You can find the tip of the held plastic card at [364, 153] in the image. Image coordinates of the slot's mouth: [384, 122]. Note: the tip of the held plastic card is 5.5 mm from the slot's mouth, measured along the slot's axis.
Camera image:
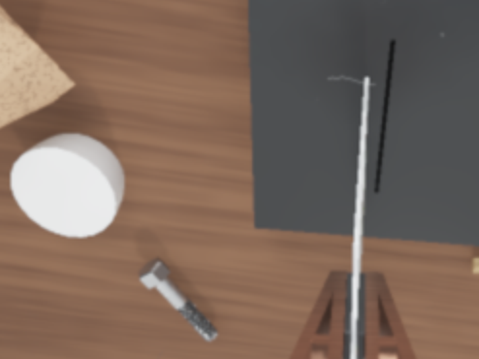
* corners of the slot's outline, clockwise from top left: [390, 41], [395, 42], [378, 191], [374, 190]
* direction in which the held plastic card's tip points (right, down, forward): [0.03, -0.63, 0.78]
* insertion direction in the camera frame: [0.02, -0.59, 0.81]
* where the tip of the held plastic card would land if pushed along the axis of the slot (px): [364, 146]
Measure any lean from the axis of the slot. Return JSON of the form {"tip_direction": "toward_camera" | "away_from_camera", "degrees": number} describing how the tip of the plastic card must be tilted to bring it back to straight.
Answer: {"tip_direction": "away_from_camera", "degrees": 2.8}
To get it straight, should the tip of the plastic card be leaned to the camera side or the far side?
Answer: Lean it 2.8° to the far side.
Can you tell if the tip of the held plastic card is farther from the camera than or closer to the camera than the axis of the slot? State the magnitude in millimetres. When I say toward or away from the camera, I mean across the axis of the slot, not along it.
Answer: 9.2 mm farther
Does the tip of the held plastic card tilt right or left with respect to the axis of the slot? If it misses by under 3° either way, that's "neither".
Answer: neither
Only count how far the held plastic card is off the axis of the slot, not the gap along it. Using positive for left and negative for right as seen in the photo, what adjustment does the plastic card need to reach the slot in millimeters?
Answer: -6.6 mm
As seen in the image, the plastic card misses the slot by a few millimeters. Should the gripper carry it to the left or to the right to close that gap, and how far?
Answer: To the right, 6.6 mm
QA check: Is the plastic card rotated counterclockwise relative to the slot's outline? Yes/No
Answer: Yes
